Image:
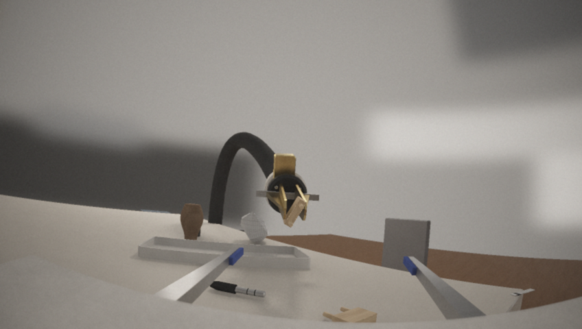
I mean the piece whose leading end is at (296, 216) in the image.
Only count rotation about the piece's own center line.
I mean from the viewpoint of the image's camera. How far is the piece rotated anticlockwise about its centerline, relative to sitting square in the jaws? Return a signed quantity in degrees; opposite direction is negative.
-27

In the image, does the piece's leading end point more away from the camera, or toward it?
Toward
